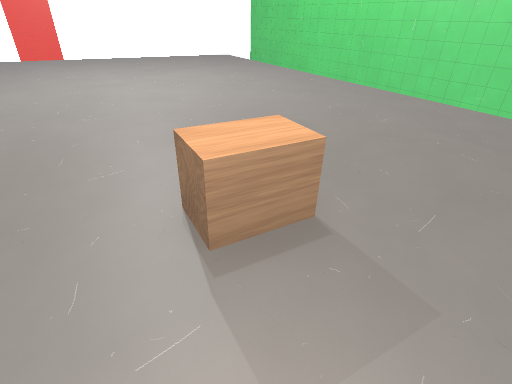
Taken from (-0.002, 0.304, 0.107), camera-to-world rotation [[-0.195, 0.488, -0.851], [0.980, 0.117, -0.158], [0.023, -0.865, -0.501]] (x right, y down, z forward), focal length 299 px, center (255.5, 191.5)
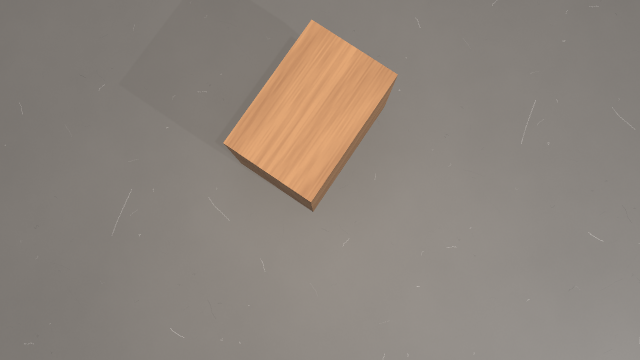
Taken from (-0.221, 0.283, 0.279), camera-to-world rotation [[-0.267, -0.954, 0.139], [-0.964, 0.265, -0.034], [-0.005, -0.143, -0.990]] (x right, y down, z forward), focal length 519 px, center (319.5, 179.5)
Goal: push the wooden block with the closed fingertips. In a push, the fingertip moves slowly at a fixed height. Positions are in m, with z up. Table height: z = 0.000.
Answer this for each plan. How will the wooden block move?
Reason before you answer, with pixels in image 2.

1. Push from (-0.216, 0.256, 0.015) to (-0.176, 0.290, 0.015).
Center of mass: (312, 123)
Path: (371, 230) to (287, 173)
Looking along the push, its line passes 0.027 m left of the center of mass.
Pushing on the left turns it clockwise.
Answer: It slides, and turns clockwise by about 35° (seen from above).
